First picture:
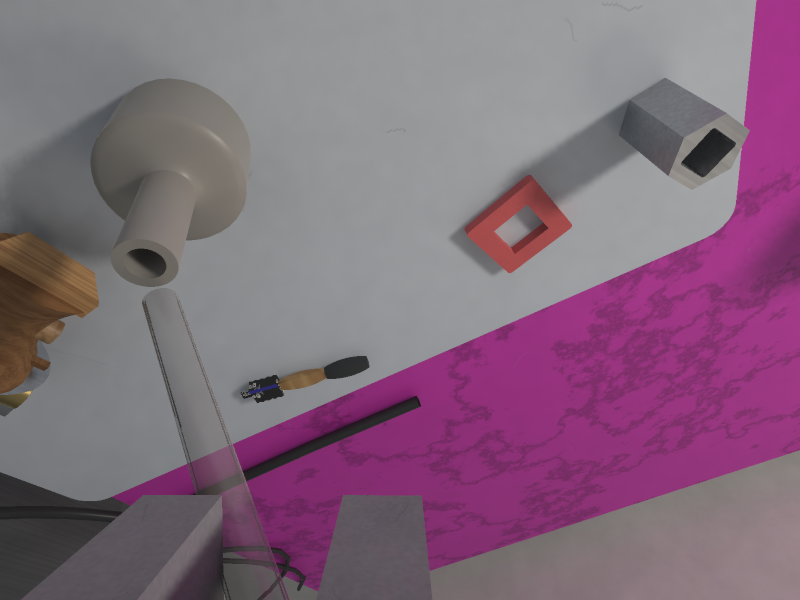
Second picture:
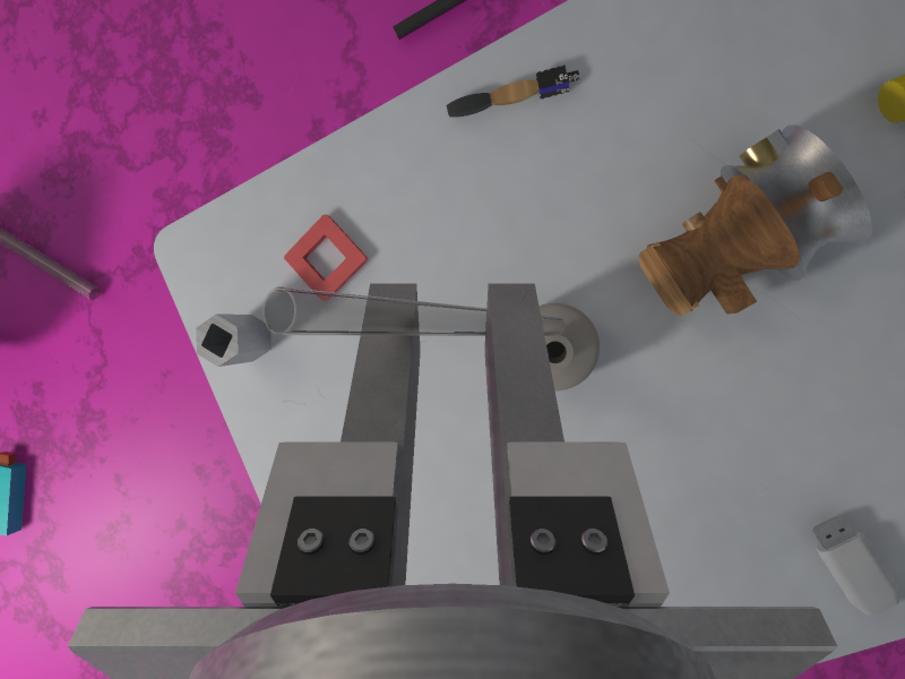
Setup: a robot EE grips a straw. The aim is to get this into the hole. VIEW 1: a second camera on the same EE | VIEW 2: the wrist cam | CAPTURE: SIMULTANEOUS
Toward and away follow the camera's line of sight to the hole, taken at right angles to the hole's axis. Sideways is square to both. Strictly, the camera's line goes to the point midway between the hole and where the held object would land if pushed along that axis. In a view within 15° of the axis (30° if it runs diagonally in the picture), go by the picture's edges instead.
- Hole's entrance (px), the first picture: (145, 263)
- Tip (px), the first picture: (161, 301)
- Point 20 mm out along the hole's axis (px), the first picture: (123, 328)
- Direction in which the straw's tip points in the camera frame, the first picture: [-0.51, -0.61, 0.60]
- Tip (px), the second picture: (554, 325)
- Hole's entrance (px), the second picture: (555, 352)
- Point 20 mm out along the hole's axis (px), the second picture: (555, 356)
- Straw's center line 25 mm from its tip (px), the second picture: (529, 324)
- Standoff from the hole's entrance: 1.5 mm
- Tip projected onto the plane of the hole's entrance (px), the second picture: (554, 325)
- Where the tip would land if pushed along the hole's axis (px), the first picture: (162, 297)
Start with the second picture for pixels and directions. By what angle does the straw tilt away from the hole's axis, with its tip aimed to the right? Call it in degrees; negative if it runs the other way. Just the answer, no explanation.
20.1
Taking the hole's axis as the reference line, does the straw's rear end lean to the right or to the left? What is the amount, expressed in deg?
20.1° left
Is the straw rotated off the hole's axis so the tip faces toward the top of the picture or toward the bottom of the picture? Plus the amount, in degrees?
1.8° down
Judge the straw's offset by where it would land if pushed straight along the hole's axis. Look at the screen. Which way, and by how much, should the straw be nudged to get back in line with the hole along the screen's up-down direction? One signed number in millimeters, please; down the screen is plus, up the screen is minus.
+10.2 mm
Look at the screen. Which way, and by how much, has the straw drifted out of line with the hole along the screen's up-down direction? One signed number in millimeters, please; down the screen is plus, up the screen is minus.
-10.2 mm
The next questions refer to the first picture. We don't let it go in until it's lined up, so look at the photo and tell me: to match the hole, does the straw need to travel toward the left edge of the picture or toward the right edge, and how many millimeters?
Toward the left edge, 5.2 mm
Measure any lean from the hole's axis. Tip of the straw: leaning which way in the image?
Left
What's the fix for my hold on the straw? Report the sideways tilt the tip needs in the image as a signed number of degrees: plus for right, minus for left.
18.3°
